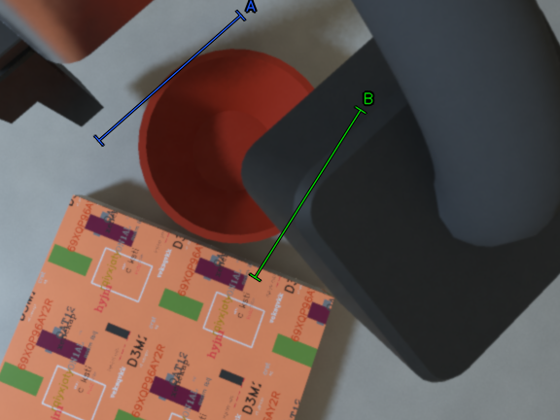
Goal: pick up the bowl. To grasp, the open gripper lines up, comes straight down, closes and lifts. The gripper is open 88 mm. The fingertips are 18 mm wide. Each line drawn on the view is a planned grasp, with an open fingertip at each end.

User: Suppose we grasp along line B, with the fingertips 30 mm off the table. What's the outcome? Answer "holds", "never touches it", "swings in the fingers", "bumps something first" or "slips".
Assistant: slips
